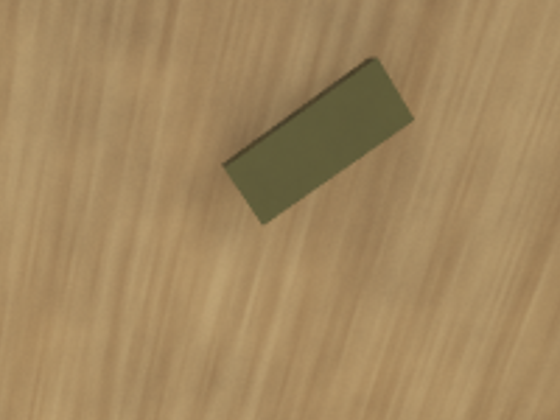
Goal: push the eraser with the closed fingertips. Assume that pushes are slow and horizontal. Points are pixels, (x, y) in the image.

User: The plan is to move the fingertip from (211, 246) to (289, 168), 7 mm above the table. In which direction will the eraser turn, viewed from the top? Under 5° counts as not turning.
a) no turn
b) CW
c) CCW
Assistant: a
